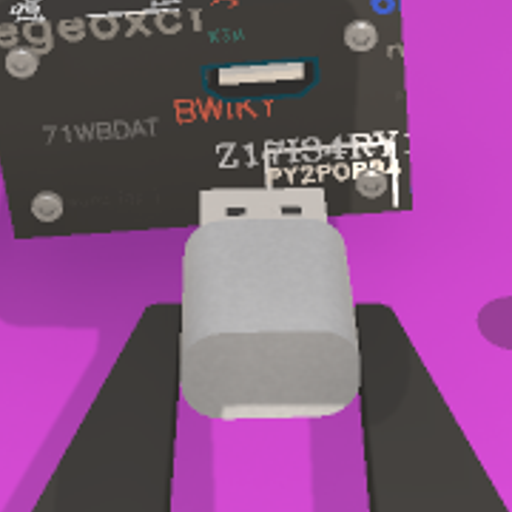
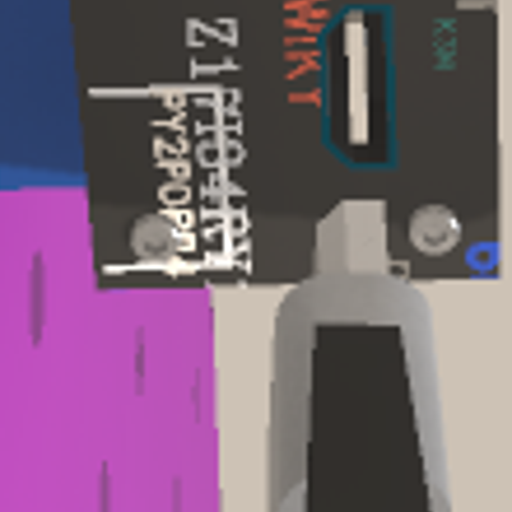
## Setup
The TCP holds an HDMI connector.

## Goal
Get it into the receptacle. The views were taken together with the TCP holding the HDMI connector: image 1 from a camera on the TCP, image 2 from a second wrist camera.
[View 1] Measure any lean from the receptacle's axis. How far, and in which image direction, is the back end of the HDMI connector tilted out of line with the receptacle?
2° to the right
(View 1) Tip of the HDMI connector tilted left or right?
Left
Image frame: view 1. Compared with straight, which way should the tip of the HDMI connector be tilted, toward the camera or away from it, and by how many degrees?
Toward the camera, 2°
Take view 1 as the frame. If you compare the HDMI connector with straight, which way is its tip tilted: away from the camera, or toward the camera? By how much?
Away from the camera, 2 degrees
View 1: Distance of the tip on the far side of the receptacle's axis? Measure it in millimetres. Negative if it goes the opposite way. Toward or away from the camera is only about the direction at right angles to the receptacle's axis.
1.1
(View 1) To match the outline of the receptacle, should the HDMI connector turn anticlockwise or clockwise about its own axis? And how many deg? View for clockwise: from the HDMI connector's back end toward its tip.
5° anticlockwise
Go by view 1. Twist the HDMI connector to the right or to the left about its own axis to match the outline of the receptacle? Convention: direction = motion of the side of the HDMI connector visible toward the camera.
left
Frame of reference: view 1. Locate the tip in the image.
(262, 204)
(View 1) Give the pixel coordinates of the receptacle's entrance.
(261, 80)
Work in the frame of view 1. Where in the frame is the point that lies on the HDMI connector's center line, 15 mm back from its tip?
(266, 294)
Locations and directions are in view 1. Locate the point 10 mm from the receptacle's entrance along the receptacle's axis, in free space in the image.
(261, 125)
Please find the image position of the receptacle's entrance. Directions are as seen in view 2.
(357, 88)
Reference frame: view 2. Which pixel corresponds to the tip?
(345, 279)
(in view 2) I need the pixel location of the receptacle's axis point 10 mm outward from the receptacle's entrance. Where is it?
(358, 162)
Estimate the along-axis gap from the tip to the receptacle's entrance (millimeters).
23.6
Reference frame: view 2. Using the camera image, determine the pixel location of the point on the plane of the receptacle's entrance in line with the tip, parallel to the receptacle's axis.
(343, 89)
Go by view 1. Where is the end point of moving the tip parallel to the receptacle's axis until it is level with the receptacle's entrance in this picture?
(262, 87)
